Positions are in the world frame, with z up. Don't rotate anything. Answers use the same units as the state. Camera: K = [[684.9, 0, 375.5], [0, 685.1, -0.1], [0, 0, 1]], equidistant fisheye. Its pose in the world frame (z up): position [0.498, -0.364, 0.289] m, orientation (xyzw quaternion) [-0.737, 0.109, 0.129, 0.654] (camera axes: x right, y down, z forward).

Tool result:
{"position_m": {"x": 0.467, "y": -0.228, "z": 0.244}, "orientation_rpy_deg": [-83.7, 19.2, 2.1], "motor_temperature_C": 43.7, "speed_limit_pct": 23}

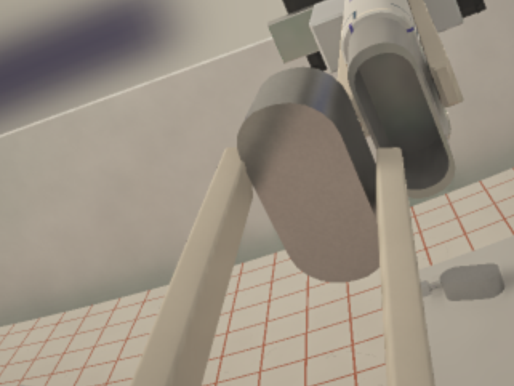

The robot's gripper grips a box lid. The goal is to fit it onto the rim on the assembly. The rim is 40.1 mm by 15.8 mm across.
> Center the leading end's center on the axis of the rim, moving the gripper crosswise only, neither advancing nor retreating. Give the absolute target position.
{"x": 0.486, "y": -0.228, "z": 0.244}
